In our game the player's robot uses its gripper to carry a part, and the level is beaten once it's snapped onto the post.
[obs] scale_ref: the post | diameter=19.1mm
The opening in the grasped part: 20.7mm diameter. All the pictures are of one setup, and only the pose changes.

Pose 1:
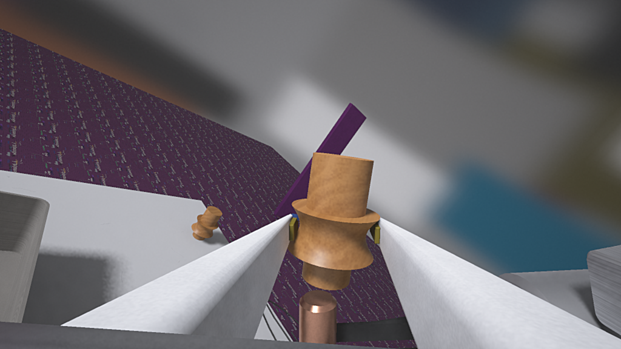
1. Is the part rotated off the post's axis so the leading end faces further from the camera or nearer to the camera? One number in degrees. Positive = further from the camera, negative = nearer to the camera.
0
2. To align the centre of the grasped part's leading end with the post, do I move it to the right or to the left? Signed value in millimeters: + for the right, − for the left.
-4
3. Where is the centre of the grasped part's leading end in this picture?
[325, 277]
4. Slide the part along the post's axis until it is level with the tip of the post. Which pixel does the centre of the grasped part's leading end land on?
[325, 298]

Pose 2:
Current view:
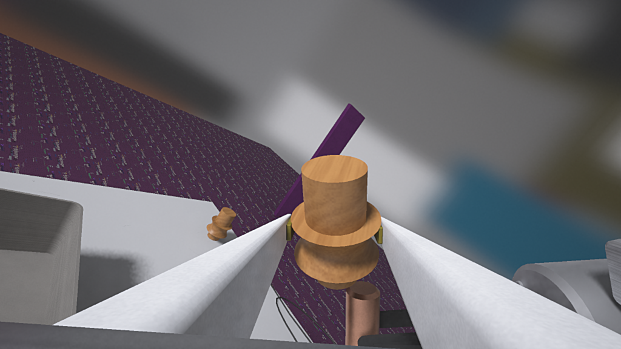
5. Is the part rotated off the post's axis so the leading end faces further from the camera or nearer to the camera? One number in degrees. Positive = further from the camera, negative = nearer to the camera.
20
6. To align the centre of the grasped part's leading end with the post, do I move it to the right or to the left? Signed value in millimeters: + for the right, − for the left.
15
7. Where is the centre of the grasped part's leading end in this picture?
[336, 271]
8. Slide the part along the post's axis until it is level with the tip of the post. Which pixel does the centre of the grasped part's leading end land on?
[336, 294]

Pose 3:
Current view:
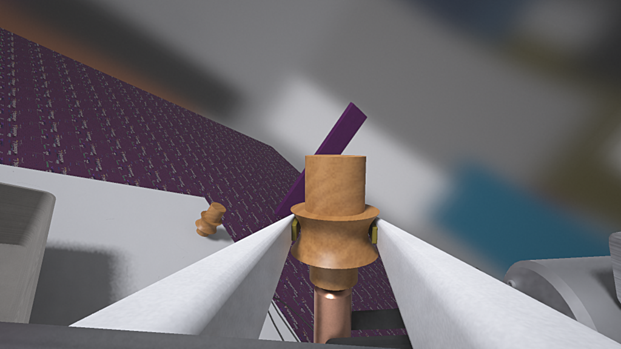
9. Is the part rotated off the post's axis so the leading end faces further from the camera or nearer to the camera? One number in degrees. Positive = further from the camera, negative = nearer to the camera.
0
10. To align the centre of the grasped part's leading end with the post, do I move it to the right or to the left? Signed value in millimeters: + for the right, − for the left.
0
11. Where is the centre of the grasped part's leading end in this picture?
[333, 278]
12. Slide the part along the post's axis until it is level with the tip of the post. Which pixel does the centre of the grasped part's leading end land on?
[333, 284]

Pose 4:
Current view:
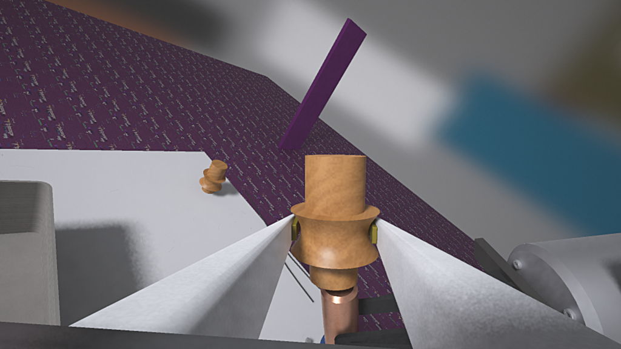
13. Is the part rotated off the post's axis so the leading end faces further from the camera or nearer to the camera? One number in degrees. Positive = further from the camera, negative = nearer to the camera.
-15
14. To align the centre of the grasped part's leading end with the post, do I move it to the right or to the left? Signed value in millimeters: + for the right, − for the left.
2
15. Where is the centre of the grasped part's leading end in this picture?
[333, 278]
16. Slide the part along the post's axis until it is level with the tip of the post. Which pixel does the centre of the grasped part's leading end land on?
[333, 285]

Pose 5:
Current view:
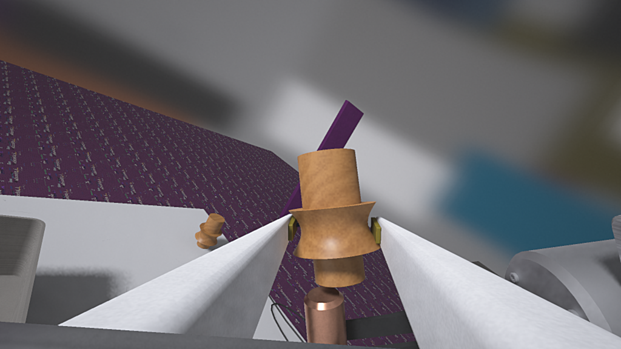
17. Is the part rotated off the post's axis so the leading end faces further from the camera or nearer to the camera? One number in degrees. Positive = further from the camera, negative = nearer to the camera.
-10
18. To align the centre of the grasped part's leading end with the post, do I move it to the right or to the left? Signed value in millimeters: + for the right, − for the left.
-9
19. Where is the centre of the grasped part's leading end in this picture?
[340, 279]
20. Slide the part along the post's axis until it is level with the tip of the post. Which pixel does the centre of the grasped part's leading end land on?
[340, 289]
